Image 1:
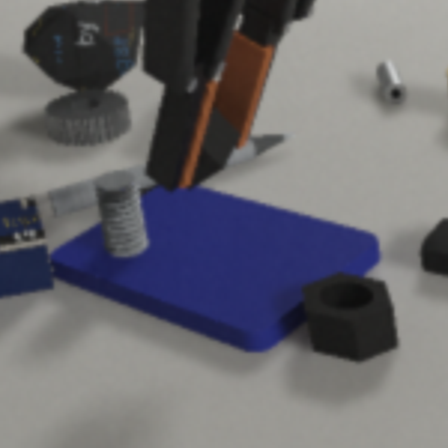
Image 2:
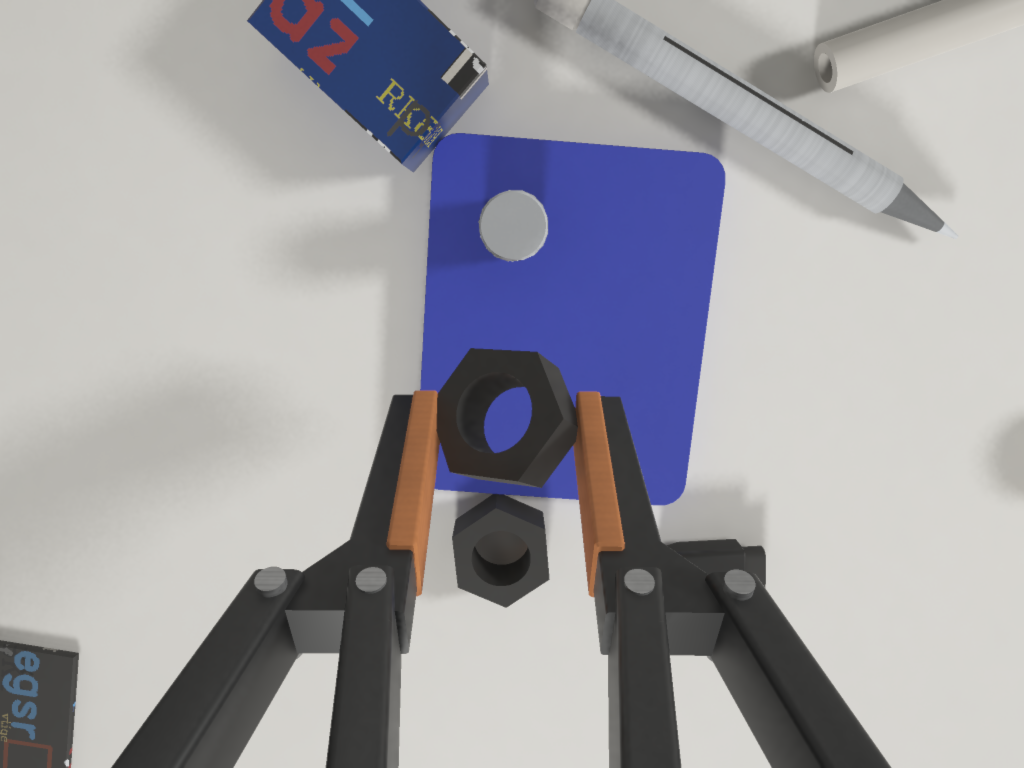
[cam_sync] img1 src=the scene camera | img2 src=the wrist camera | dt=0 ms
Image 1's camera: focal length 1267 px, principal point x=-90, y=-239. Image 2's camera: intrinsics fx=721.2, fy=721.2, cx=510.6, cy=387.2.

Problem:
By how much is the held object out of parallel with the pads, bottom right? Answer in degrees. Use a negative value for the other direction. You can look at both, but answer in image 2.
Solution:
23
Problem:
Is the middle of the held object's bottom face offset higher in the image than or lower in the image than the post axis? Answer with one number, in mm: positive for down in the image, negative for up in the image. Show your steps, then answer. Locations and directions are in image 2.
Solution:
Bottom at x=518, y=424, post at x=513, y=225
Gap along the axis ≈ 14.9 mm
Pushed straight on, it lands at x=517, y=408
Its miss has a component of 182.3 px down in the image
Scale that way ≈ 4.36 px/mm
Offset = 182.3 / 4.36 = 41.8 mm
Final answer: 41.8
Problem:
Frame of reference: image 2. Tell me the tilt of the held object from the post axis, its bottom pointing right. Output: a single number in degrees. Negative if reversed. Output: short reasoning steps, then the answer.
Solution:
Bottom at x=518, y=424
10 mm back along its center line: x=500, y=415
If it were straight, that would be at x=519, y=436
The difference has a component of 19.1 px left
At about 4.96 px/mm, that's 19.1 / 4.96 = 3.9 mm
Its tail end leans asin(3.9 / 10) = 23° that way, so its bottom points right
Final answer: 23
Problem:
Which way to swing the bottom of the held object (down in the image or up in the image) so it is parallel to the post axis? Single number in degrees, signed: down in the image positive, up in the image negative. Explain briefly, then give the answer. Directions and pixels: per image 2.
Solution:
Bottom at x=518, y=424
10 mm back along its center line: x=500, y=415
If it were straight, that would be at x=519, y=436
The difference has a component of 18.9 px up in the image
At about 4.81 px/mm, that's 18.9 / 4.81 = 3.9 mm
Its tail end leans asin(3.9 / 10) = 23° that way, so its bottom points down in the image
Final answer: -23
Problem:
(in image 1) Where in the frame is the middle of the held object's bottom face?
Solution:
x=208, y=158
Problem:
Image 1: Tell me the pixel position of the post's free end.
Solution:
x=115, y=179
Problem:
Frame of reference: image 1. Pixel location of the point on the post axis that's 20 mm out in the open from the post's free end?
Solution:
x=106, y=126
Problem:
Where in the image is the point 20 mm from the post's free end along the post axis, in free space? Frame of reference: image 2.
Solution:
x=514, y=223
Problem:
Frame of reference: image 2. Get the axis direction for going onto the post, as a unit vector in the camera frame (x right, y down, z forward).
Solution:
[0.00, -0.20, 0.98]
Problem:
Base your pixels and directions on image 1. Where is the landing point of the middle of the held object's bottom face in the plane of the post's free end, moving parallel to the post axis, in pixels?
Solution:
x=214, y=199
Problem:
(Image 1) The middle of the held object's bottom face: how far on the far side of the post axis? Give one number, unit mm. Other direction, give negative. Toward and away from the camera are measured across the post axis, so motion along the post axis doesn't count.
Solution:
-25.5
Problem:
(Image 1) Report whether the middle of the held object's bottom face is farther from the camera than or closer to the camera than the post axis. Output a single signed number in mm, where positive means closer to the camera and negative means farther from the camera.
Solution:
25.5
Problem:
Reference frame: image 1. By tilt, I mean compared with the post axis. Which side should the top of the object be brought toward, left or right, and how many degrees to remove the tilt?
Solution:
Right, 33°
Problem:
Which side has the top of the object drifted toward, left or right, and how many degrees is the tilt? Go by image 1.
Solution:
Left, 33°
